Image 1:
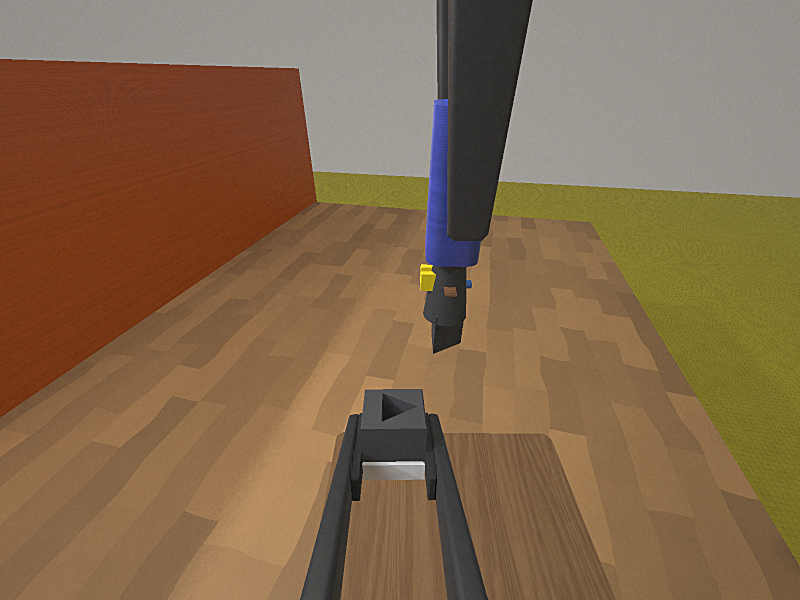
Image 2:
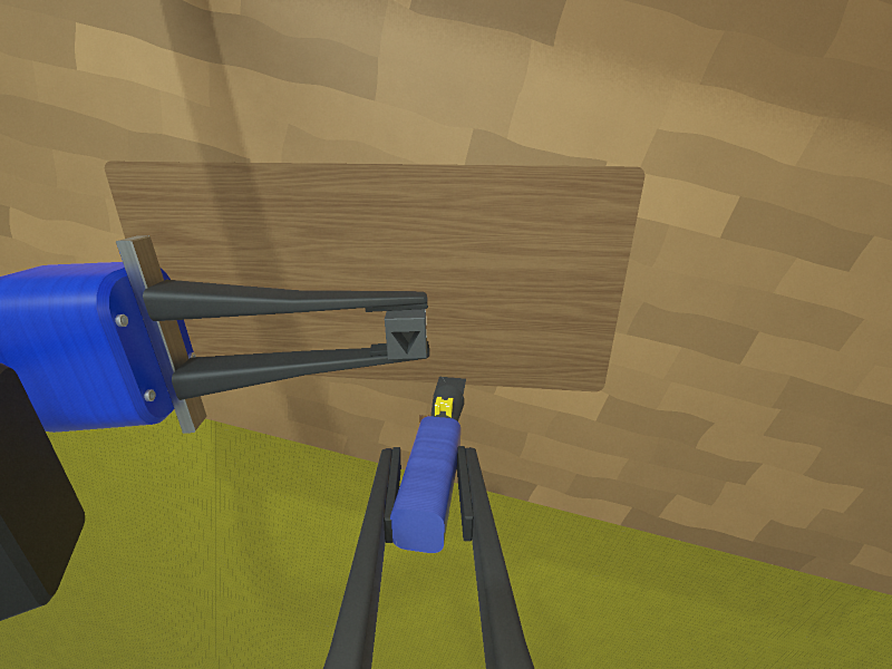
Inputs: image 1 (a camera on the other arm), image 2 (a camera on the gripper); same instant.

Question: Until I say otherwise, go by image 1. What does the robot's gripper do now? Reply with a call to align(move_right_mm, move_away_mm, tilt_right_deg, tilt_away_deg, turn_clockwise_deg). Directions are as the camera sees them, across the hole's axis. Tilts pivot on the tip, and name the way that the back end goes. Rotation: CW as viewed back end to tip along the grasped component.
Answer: align(-15.1, -21.1, -1, 10, -2)
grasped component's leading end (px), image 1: x=441, y=343
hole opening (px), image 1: x=393, y=406
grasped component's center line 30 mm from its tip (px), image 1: x=449, y=270
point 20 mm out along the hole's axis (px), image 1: x=393, y=353
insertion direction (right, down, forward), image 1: [-0.01, 0.90, 0.43]
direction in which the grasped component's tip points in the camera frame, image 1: [-0.01, 0.81, 0.58]
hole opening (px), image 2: x=406, y=339
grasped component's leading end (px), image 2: x=452, y=384
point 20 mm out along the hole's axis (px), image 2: x=403, y=359
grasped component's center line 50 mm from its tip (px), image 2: x=433, y=464
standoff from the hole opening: 11.1 mm
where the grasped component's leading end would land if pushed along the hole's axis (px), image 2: x=451, y=371
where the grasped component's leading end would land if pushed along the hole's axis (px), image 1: x=439, y=368
